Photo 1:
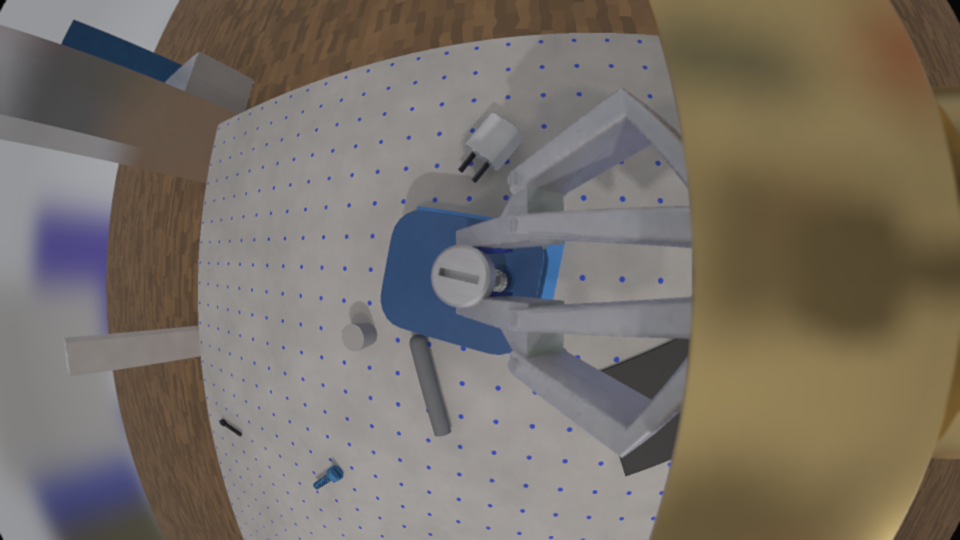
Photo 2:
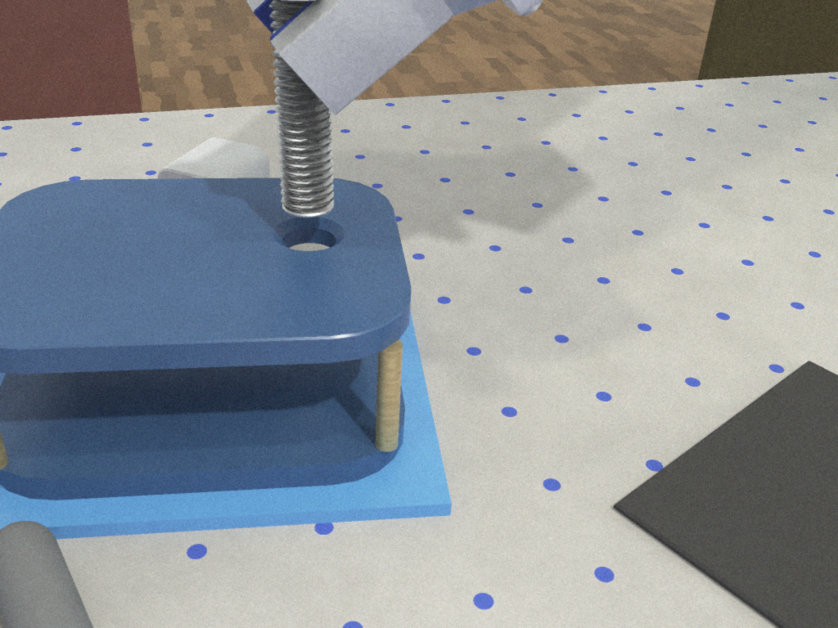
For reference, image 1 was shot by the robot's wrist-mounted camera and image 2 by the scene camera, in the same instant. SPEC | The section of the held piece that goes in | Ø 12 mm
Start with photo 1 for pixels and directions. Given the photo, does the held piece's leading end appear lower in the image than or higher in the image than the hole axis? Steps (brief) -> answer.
Tip at (496, 281), hole at (500, 279)
Gap along the axis ≈ 7.1 mm
Pushed straight in, it lands at (499, 281)
Its miss has a component of 1.9 px toward the bottom of the picture
Scale that way ≈ 1.85 px/mm
Offset = 1.9 / 1.85 = 1.0 mm
=> lower
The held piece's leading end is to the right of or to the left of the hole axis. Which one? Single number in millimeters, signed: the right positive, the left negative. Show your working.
Tip at (496, 281), hole at (500, 279)
Gap along the axis ≈ 7.1 mm
Pushed straight in, it lands at (499, 281)
Its miss has a component of 0.6 px to the left
Scale that way ≈ 1.81 px/mm
Offset = 0.6 / 1.81 = 0.3 mm
=> -0.3
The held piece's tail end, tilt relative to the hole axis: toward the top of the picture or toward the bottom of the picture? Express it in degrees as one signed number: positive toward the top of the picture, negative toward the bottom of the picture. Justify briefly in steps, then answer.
Tip at (496, 281)
50 mm back along its center line: (465, 276)
If it were straight, that would be at (466, 282)
The difference has a component of 5.4 px toward the top of the picture
At about 2.65 px/mm, that's 5.4 / 2.65 = 2.0 mm
Its tail end leans asin(2.0 / 50) = 2° that way, so its tip points toward the bottom of the picture
=> 2
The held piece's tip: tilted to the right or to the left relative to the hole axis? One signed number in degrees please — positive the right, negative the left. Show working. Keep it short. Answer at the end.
Tip at (496, 281)
50 mm back along its center line: (465, 276)
If it were straight, that would be at (466, 282)
The difference has a component of 1.5 px to the left
At about 2.51 px/mm, that's 1.5 / 2.51 = 0.6 mm
Its tail end leans asin(0.6 / 50) = 1° that way, so its tip points to the right
=> 1
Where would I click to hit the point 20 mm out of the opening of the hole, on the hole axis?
(491, 279)
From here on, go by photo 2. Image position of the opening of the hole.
(309, 233)
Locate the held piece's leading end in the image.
(308, 207)
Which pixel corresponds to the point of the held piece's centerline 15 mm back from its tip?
(305, 144)
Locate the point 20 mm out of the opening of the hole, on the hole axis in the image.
(307, 152)
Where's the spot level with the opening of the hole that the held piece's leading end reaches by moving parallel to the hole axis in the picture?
(308, 235)
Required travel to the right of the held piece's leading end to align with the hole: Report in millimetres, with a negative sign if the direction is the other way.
0.1
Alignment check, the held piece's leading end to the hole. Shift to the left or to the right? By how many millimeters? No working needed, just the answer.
0.1 mm right
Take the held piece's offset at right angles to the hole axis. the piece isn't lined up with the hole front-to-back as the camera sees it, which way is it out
forward, toward the camera
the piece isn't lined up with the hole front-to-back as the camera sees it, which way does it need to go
back, away from the camera
